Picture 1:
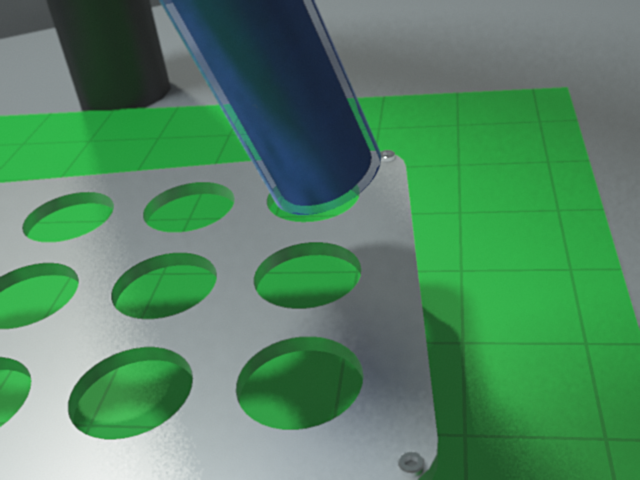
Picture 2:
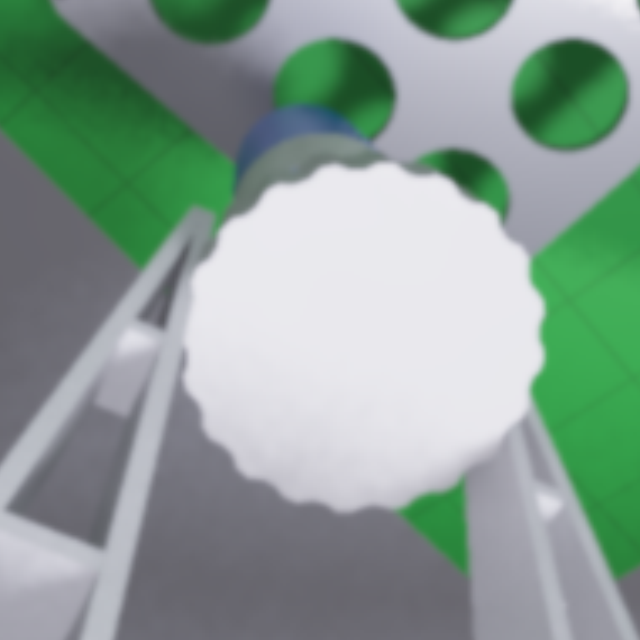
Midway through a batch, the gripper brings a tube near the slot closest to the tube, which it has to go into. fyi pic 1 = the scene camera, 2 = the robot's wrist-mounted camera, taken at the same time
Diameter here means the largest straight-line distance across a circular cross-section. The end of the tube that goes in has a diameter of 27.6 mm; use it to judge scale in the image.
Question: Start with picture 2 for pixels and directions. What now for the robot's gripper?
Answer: Swing the tube's tail end 4° left and 16° away from the camera, pivoting on its tip. Move the tube 5 mm right and 7 mm toward the camera. Then guide it straight in.
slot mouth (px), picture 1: (307, 273)
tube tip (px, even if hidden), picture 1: (327, 177)
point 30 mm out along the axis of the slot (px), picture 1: (291, 173)
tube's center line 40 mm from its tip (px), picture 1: (255, 33)
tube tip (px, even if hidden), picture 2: (302, 170)
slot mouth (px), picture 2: (334, 96)
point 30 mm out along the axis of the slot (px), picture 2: (331, 146)
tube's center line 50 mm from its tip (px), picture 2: (316, 211)
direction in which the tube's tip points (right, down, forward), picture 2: [-0.04, -0.18, 0.98]
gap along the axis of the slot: 28 mm
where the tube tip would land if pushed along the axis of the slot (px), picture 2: (308, 121)
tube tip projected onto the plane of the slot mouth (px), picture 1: (340, 271)
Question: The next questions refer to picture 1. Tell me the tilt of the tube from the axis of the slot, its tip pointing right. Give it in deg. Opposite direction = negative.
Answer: +16
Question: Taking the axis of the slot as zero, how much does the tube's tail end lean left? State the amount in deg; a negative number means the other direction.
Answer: +16
